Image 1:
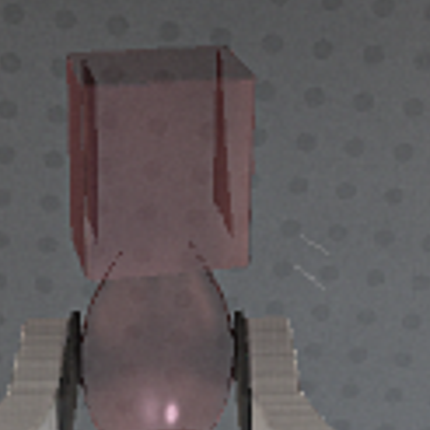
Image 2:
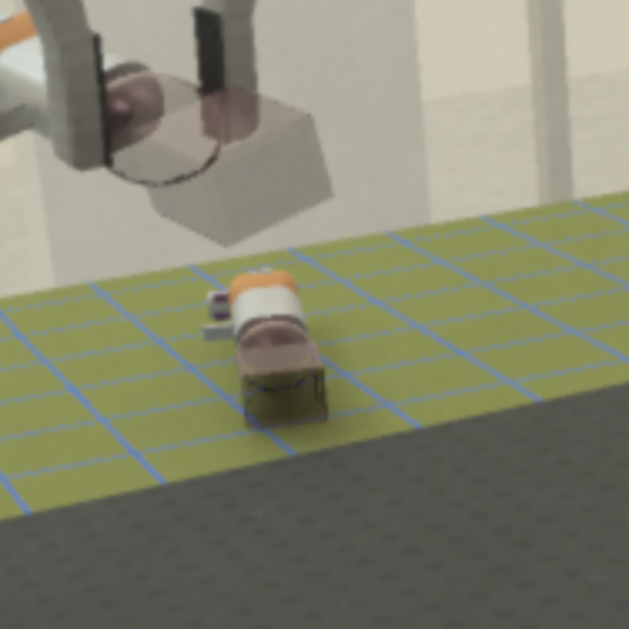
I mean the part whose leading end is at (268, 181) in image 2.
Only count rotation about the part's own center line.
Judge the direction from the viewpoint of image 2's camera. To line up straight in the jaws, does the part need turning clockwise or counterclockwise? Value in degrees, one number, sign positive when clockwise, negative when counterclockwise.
+13
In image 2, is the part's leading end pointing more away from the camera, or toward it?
toward
